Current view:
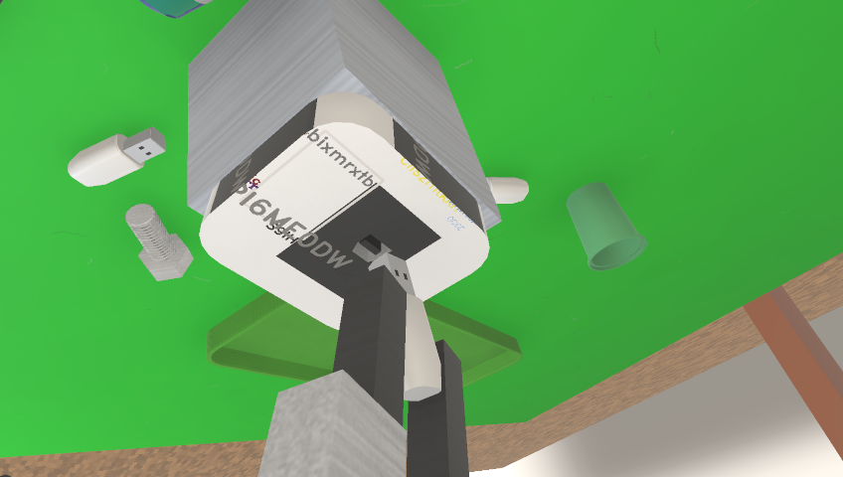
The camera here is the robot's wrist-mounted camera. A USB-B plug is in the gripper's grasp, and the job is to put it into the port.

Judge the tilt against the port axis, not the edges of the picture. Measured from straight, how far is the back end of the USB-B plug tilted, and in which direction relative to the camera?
12°, away from the camera
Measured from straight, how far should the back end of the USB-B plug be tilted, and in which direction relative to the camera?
12°, toward the camera
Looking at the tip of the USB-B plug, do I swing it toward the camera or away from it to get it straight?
Away
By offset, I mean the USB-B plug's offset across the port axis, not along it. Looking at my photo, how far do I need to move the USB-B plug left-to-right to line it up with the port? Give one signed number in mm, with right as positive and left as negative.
-4 mm
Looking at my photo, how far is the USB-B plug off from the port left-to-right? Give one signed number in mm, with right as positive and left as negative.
+4 mm
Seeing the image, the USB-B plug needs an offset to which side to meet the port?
The left
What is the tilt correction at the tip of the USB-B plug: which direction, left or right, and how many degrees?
Right, 11°
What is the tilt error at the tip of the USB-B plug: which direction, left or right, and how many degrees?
Left, 11°
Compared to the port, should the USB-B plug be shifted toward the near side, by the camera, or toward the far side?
Toward the far side, 3 mm.
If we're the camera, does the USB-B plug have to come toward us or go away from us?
away from us
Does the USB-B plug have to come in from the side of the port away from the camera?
No
